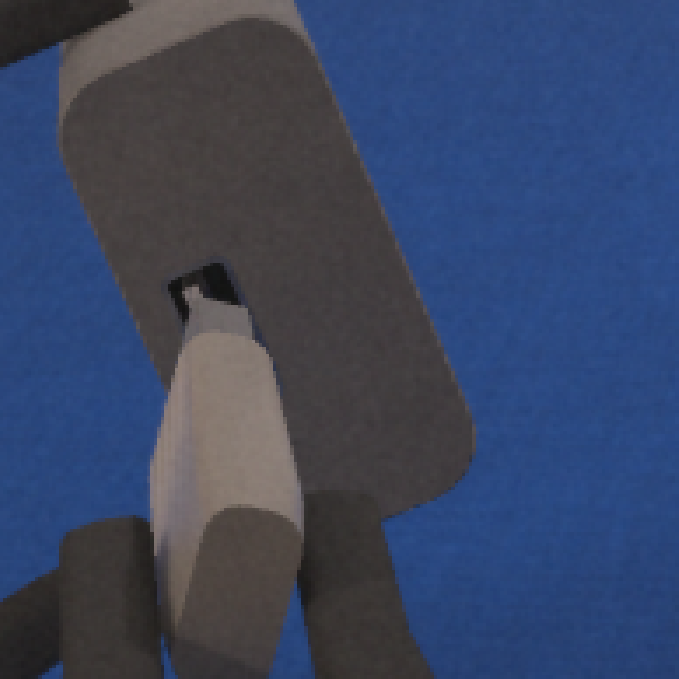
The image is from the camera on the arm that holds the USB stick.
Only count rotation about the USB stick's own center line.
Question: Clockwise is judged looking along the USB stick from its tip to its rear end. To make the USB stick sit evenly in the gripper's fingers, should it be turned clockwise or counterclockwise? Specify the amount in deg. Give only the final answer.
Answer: 22° clockwise
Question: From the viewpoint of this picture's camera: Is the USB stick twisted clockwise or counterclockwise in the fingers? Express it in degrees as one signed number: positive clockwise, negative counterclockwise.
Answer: 22
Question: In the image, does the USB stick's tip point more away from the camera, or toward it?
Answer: Away
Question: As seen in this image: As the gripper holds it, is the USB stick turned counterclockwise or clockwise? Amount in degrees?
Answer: 22° clockwise
